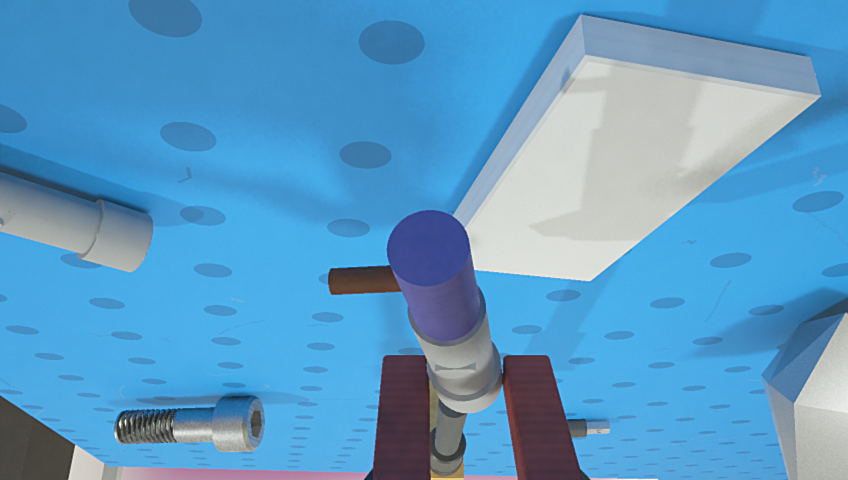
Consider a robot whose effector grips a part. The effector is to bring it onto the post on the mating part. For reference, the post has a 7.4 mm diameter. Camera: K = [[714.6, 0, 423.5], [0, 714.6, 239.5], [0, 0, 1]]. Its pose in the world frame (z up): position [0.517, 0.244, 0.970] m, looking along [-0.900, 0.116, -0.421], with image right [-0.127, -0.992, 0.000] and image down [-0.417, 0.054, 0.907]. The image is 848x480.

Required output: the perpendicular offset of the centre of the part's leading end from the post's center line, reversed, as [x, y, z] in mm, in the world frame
[0.2, 1.5, -1.9]
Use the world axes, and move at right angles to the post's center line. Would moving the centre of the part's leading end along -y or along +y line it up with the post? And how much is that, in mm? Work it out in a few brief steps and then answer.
Move right ≈ -1.5 mm, along [-0.13, -0.99, 0.00]
Move toward the bottom of the picture ≈ -1.9 mm, along [0.00, 0.00, 1.00]
y: -1.5 × -0.99 + -1.9 × 0.0 = 1.5 mm
Final answer: +y, 1.5 mm
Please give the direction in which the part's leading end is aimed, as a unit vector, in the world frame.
[-1.00, 0.00, 0.00]
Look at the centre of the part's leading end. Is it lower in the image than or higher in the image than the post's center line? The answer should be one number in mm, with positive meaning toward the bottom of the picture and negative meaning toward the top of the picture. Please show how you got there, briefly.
Leading end at [468, 378], post at [454, 402]
Gap along the axis ≈ 30.0 mm
Pushed straight on, it lands at [460, 410]
Its miss has a component of 8.0 px toward the bottom of the picture
Scale that way ≈ 4.3 px/mm
Offset = 8.0 / 4.3 = 1.9 mm
Final answer: 1.9
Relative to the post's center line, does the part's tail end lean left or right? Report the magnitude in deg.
left, 7°
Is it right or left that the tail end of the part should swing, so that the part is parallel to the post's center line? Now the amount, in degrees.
right, 7°
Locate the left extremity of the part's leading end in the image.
[433, 379]
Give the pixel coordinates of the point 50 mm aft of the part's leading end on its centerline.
[440, 287]
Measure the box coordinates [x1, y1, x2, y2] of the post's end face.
[438, 386, 469, 417]
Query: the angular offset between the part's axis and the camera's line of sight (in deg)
14°
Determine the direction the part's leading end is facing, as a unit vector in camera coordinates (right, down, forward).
[0.13, 0.42, 0.90]
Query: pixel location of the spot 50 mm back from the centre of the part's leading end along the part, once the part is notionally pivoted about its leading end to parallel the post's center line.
[489, 285]
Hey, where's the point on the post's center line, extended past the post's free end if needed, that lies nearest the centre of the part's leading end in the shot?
[460, 369]
